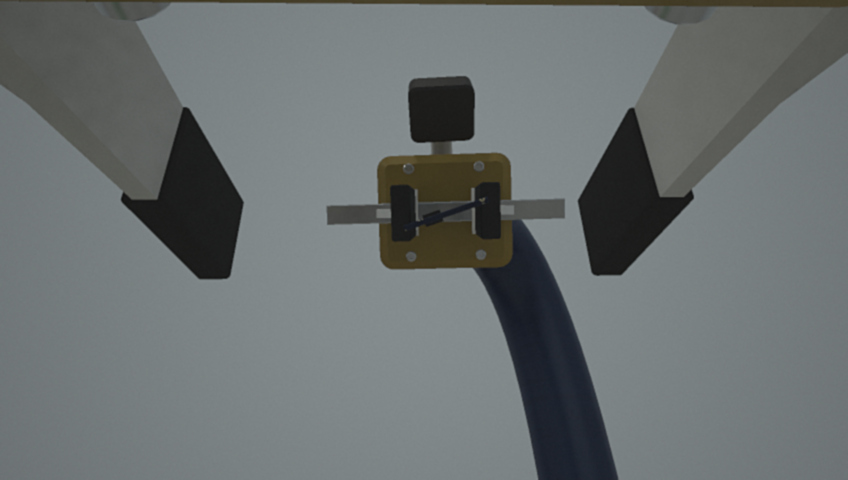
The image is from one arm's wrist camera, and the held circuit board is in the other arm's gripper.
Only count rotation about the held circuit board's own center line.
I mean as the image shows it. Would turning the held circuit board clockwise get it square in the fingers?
Yes
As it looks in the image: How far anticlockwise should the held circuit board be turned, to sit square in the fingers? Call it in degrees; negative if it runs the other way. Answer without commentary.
-17
